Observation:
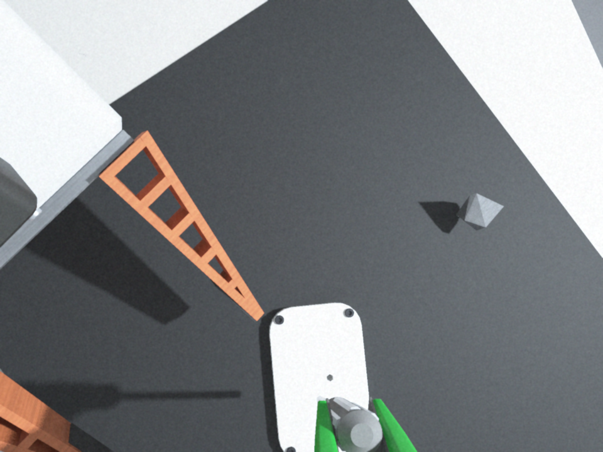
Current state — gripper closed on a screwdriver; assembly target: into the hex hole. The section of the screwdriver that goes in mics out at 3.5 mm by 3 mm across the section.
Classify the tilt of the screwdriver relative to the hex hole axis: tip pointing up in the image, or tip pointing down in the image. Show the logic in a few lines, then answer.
Tip at [320, 399]
50 mm back along its center line: [334, 411]
If it were straight, that would be at [338, 434]
The difference has a component of 22.3 px up in the image
At about 3.11 px/mm, that's 22.3 / 3.11 = 7.2 mm
Its tail end leans asin(7.2 / 50) = 8° that way, so its tip points down in the image
Final answer: Down
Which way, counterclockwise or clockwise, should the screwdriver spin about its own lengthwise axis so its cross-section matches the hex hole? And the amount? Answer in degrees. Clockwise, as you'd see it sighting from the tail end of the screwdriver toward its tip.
Can't tell exactly from this view: somewhere between 8 degrees clockwise and 25 degrees counterclockwise. I'd look again from closer, or from another side.
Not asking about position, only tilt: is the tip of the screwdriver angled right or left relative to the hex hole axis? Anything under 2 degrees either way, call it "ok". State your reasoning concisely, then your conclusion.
Tip at [320, 399]
50 mm back along its center line: [334, 411]
If it were straight, that would be at [338, 434]
The difference has a component of 3.3 px left
At about 2.99 px/mm, that's 3.3 / 2.99 = 1.1 mm
Its tail end leans asin(1.1 / 50) = 1° that way, so its tip points right
Final answer: ok
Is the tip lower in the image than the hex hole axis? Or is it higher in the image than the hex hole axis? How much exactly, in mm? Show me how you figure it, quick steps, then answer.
Tip at [320, 399], hex hole at [329, 377]
Gap along the axis ≈ 31.9 mm
Pushed straight in, it lands at [312, 384]
Its miss has a component of 6.2 px down in the image
Scale that way ≈ 2.09 px/mm
Offset = 6.2 / 2.09 = 3.0 mm
Final answer: Lower, 3.0 mm
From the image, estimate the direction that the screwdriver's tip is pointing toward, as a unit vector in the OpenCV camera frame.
[-0.06, 0.24, 0.97]
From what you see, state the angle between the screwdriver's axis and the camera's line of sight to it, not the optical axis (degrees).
7 degrees
